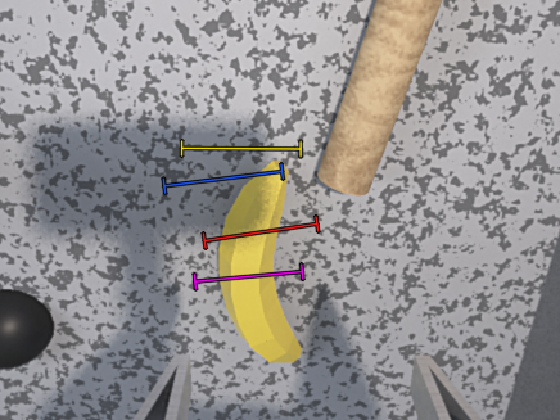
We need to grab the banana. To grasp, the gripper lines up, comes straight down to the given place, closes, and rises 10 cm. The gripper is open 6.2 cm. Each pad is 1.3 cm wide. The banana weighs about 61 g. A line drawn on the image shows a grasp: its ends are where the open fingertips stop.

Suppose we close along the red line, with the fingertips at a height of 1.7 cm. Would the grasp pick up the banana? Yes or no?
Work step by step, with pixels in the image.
Open fingertips: (204, 240) and (317, 223)
Way in: clear.
The fingers overlap it by 0.9 cm from their tips.
They meet a corner or a slope.
That's too steep for friction to hold.
Answer: No
